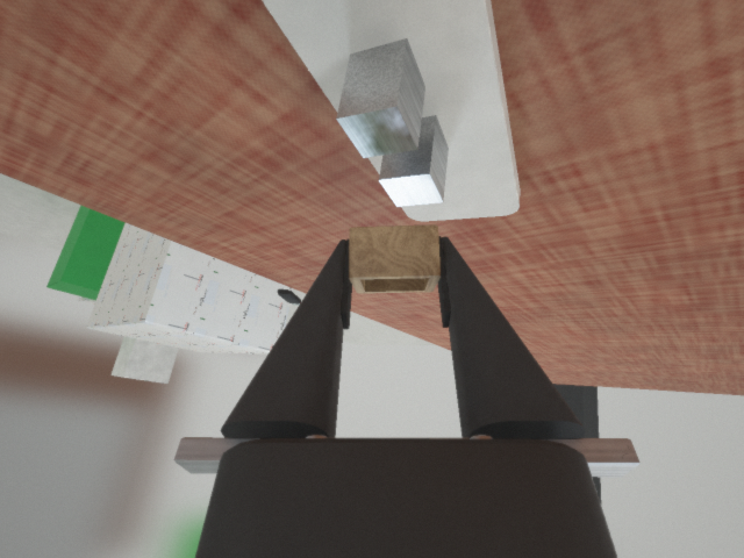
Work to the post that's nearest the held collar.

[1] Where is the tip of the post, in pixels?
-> (411, 191)
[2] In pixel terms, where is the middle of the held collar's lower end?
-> (393, 239)
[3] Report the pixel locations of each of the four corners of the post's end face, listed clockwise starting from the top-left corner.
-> (378, 180), (429, 174), (443, 202), (396, 206)
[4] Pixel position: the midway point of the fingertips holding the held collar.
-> (393, 245)
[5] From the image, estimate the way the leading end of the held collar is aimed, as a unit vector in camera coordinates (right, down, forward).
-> [-0.01, -0.98, 0.21]
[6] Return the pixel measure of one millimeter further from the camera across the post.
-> 1.4
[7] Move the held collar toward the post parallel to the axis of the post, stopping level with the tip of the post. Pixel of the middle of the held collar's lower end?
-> (400, 190)
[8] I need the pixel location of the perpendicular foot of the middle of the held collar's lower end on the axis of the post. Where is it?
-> (405, 240)
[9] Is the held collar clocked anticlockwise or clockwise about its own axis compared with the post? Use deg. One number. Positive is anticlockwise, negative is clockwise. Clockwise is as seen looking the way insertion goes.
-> -21
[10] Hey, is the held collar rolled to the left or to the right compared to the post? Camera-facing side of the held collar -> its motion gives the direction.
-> right
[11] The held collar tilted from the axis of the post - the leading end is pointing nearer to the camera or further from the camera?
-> nearer
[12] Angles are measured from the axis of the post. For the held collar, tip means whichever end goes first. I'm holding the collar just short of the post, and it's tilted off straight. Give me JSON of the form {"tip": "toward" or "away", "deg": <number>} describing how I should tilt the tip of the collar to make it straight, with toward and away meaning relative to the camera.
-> {"tip": "away", "deg": 7}
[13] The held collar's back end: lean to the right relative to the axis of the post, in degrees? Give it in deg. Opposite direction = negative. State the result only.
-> +9
